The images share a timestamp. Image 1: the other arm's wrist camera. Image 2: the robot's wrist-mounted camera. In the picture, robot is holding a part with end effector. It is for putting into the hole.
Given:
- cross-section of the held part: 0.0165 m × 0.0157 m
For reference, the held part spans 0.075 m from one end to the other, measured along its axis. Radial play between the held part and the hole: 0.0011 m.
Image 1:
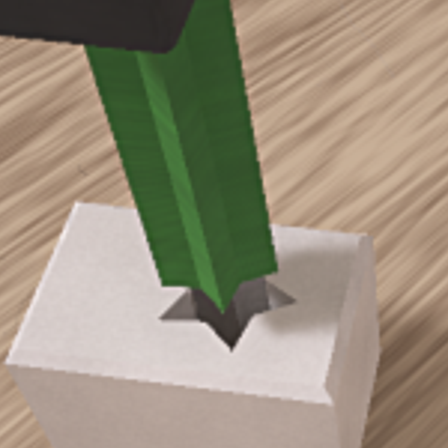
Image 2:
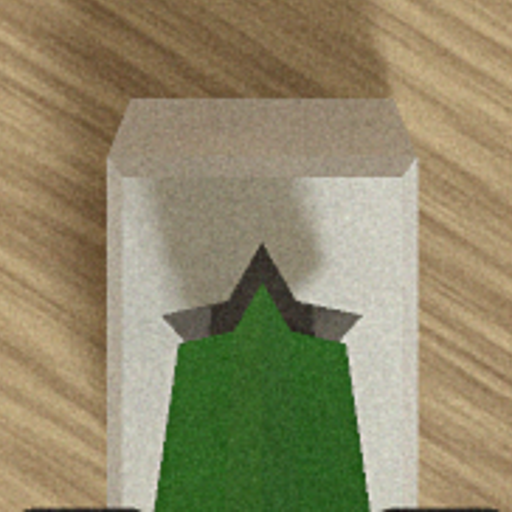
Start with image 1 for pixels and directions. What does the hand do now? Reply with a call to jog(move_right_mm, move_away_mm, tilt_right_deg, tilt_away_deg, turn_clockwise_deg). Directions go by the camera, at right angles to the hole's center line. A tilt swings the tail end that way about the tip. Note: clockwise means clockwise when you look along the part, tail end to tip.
jog(0.1, 0.0, 0, 0, 0)
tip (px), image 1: (219, 264)
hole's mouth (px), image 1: (227, 293)
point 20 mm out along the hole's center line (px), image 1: (203, 197)
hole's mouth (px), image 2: (261, 348)
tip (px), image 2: (262, 370)
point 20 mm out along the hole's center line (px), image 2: (261, 422)
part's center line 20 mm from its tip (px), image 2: (262, 451)
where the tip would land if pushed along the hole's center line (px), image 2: (262, 348)
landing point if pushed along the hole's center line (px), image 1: (226, 293)
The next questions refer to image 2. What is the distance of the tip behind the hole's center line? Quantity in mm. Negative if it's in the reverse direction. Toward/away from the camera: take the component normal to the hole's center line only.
0
